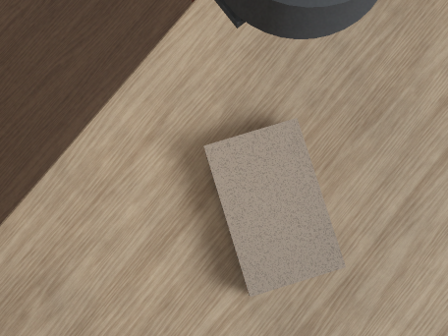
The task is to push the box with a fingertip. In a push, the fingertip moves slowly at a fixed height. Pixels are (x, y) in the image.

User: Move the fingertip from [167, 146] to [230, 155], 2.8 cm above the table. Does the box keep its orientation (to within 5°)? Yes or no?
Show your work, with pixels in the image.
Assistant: In the image, it goes mostly right.
The center of mass is at [272, 207].
The push's line passes above the center of mass.
Pushing right, above the center of mass, turns it clockwise.
Answer: No
